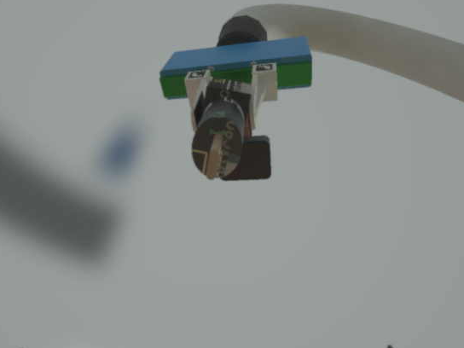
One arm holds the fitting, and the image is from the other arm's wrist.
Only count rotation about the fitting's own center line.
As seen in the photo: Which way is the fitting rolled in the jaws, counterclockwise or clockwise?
clockwise
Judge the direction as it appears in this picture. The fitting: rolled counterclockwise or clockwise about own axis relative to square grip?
clockwise
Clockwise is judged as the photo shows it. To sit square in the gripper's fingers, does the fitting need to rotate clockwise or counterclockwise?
counterclockwise
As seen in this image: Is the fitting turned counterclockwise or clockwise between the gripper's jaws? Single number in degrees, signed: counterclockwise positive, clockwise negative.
-17
